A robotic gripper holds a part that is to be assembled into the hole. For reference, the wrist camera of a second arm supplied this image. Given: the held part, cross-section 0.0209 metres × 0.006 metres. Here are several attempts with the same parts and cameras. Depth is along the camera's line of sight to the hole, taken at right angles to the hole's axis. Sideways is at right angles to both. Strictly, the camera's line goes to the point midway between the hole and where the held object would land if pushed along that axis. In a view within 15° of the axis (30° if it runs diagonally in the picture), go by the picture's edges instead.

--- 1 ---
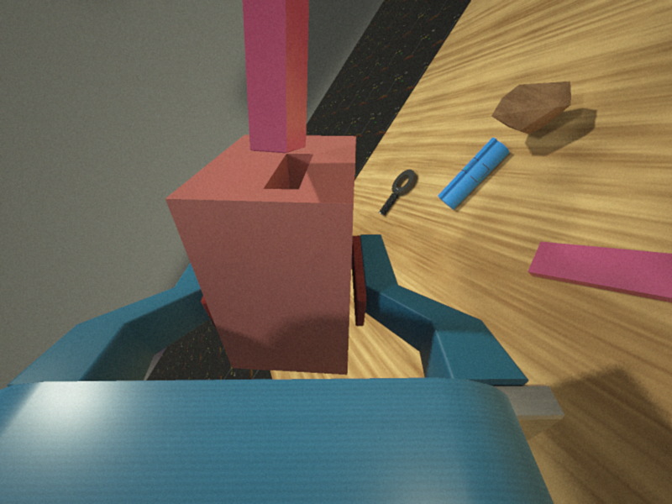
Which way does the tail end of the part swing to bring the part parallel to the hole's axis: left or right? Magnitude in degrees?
6 degrees left
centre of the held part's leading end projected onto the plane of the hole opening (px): (286, 178)

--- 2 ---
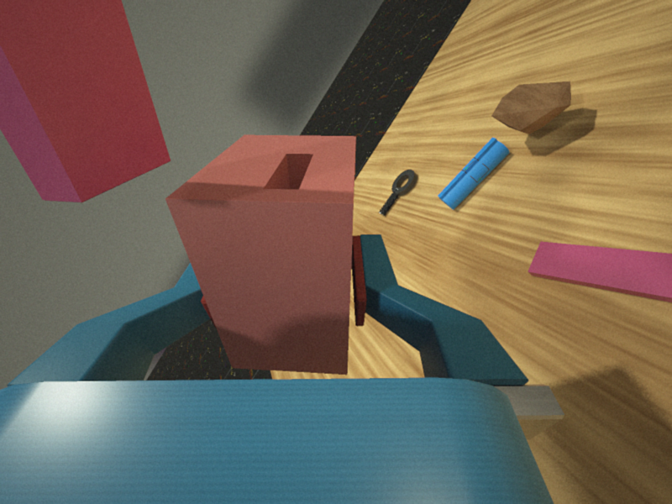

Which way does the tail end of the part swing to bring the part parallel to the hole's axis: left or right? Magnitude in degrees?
2 degrees left
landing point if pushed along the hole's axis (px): (130, 202)

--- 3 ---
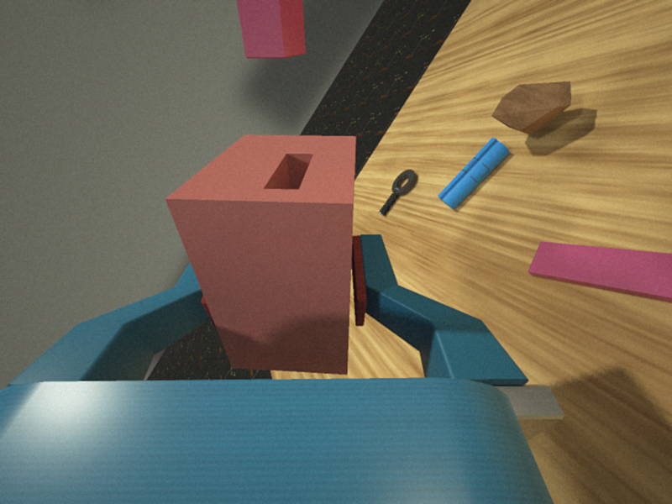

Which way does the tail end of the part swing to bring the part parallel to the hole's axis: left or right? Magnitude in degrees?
0 degrees
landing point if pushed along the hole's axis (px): (291, 169)

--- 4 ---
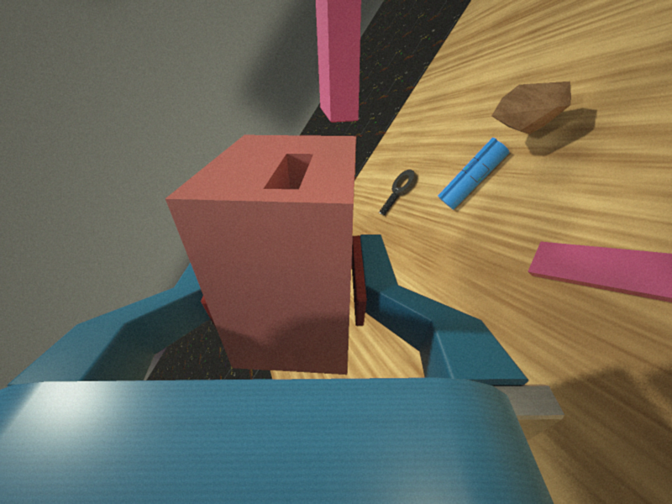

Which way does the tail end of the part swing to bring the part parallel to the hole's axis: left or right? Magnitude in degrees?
1 degree right
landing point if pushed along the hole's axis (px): (337, 150)

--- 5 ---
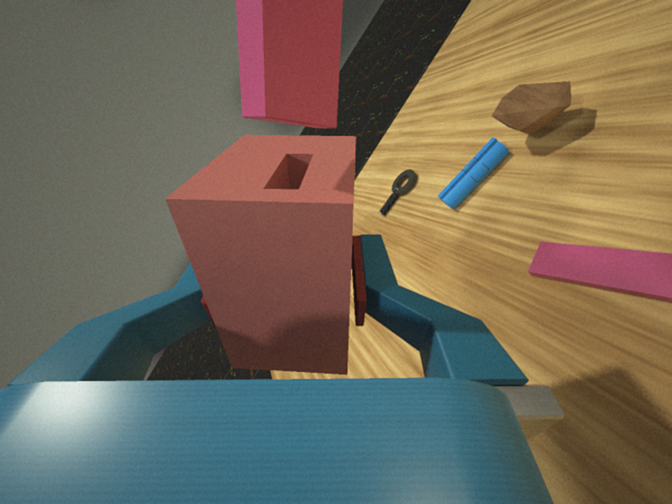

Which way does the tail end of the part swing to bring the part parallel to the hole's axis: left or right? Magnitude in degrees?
6 degrees left
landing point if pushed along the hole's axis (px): (298, 171)

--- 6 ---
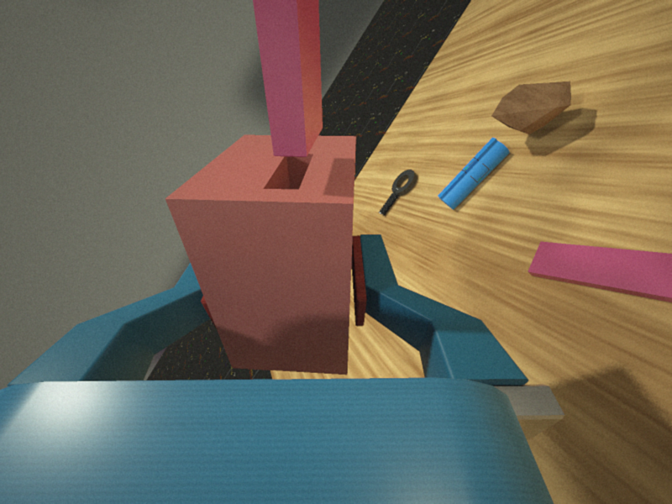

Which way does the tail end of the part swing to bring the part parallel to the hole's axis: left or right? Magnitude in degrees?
0 degrees
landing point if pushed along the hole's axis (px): (303, 171)

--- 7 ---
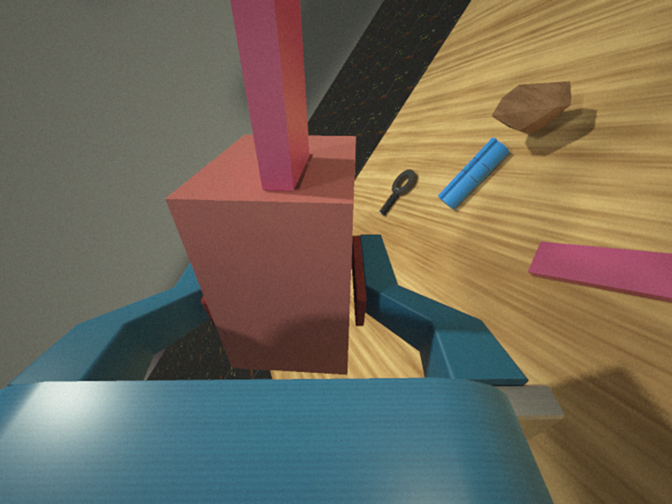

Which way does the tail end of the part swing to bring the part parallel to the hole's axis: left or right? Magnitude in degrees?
0 degrees
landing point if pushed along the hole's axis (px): (289, 172)

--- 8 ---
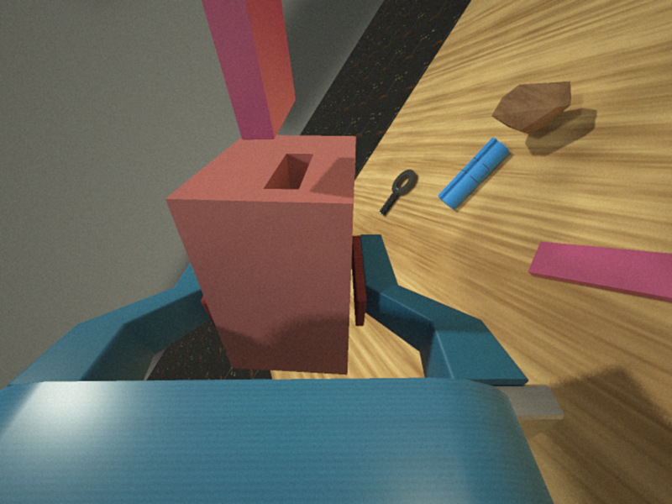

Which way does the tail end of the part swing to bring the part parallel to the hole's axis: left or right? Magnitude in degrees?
4 degrees right
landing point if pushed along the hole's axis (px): (278, 168)
